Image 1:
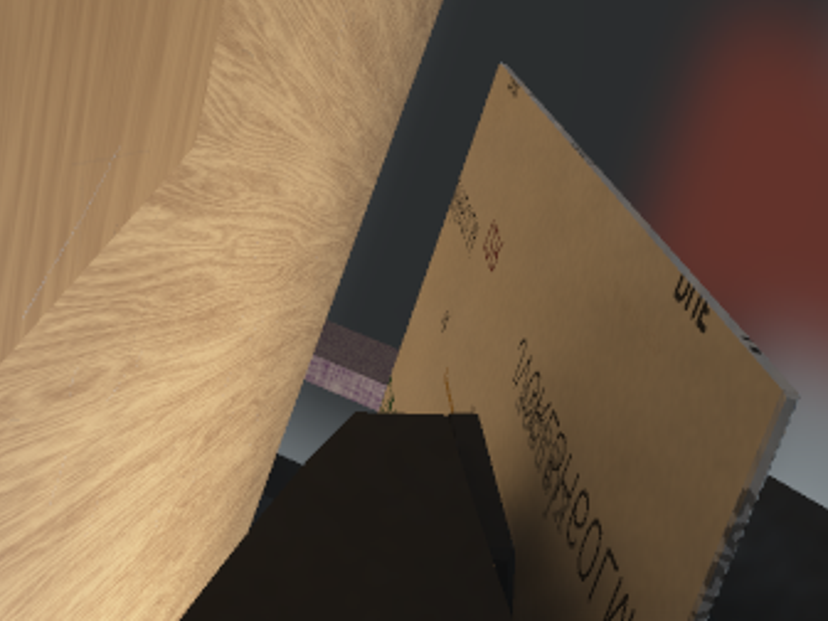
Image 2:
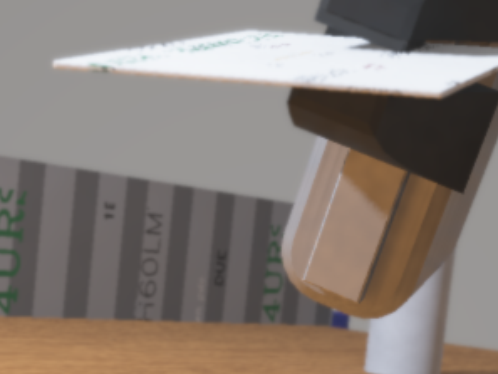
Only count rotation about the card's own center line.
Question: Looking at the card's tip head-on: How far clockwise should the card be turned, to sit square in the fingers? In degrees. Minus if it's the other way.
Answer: 16.5
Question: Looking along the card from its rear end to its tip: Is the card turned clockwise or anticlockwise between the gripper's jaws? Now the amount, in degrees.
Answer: clockwise, 16.5°
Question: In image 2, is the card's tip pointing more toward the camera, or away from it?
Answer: toward
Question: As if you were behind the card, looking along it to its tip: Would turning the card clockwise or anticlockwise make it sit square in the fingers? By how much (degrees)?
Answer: anticlockwise, 16.5°
